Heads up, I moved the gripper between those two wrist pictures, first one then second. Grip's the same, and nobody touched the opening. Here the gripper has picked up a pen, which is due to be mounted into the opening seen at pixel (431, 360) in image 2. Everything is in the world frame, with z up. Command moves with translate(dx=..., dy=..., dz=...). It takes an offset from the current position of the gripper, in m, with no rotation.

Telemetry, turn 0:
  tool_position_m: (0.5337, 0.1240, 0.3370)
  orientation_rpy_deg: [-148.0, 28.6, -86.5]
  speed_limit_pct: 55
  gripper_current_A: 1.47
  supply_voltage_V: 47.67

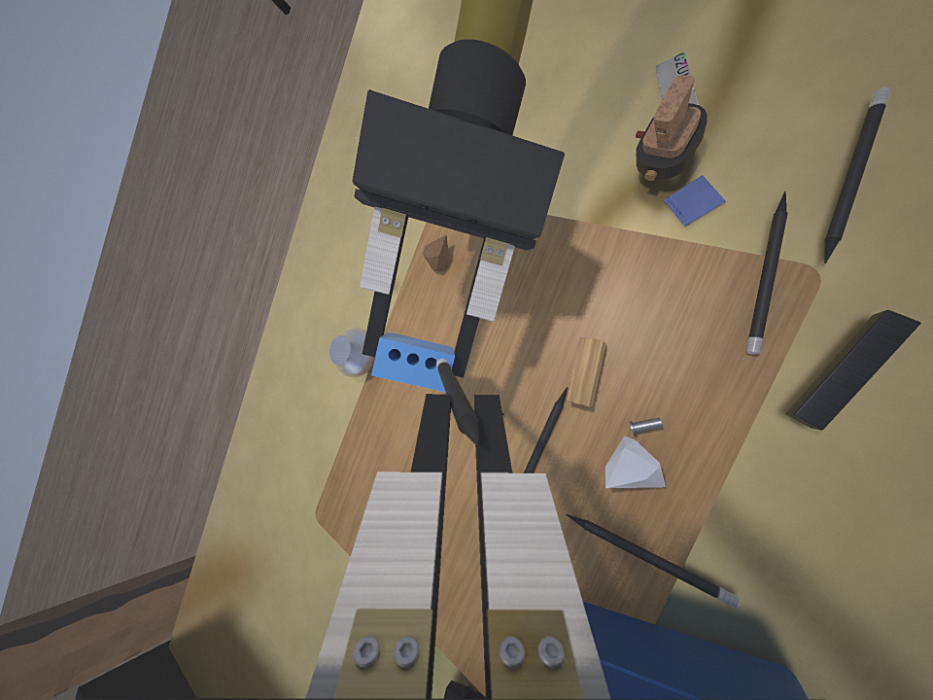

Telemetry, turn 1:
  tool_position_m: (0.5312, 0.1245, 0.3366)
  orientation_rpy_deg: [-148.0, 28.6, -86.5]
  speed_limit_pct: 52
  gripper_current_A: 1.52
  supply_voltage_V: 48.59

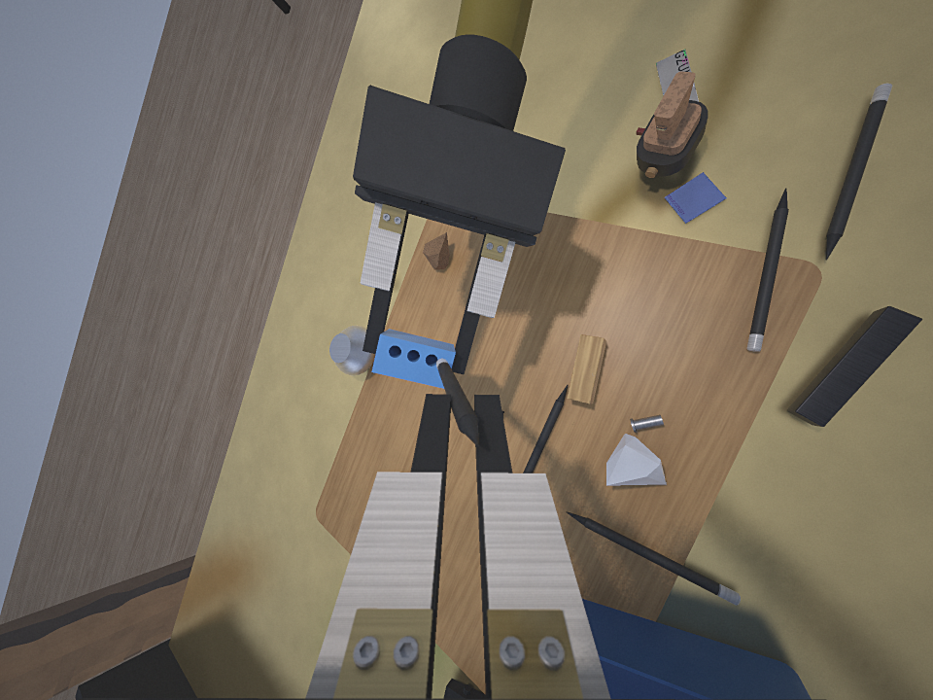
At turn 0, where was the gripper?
(0.5337, 0.1240, 0.3370)
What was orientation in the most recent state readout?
[-148.0, 28.6, -86.5]
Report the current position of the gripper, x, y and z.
(0.5312, 0.1245, 0.3366)
